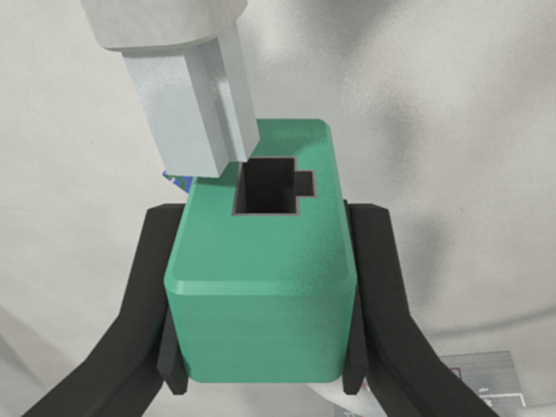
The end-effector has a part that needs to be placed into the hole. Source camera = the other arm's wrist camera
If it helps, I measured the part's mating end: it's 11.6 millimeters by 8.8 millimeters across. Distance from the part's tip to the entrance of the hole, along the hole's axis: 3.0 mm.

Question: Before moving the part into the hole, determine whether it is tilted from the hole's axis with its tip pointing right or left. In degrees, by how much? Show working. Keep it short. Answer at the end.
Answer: Tip at (212, 150)
10 mm back along its center line: (190, 73)
If it were straight, that would be at (203, 71)
The difference has a component of 13.1 px left
At about 9.18 px/mm, that's 13.1 / 9.18 = 1.4 mm
Its tail end leans asin(1.4 / 10) = 8° that way, so its tip points right
Answer: 8° right
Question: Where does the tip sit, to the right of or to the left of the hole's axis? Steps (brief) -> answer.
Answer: Tip at (212, 150), hole at (267, 183)
Gap along the axis ≈ 3.0 mm
Pushed straight in, it lands at (215, 170)
Its miss has a component of 51.1 px left
Scale that way ≈ 7.96 px/mm
Offset = 51.1 / 7.96 = 6.4 mm
Answer: left
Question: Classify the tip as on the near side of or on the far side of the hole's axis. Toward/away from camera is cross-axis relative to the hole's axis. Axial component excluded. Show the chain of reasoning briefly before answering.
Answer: Tip at (212, 150), hole at (267, 183)
Gap along the axis ≈ 3.0 mm
Pushed straight in, it lands at (215, 170)
Its miss has a component of 16.2 px to the far side
Scale that way ≈ 4.43 px/mm
Offset = 16.2 / 4.43 = 3.7 mm
Answer: far side
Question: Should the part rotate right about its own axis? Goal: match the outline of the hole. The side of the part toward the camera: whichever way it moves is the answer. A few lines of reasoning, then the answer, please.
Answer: Across its tip, its midline runs from (181, 149) to (245, 151)
Matched to the hole, that would run from (178, 154) to (247, 146)
So it's rolled about 16° left
Answer: yes
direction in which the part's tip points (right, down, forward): [0.14, 0.77, 0.62]
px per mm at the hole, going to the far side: 4.7
